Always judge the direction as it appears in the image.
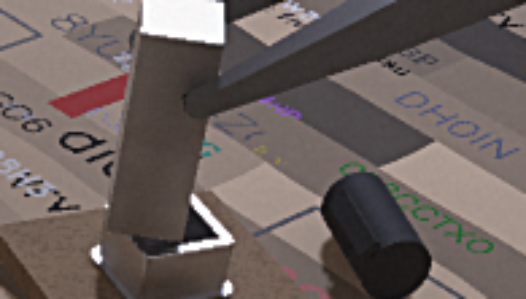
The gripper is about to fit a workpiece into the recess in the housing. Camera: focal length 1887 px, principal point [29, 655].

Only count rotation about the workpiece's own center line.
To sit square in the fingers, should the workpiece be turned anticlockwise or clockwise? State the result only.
anticlockwise
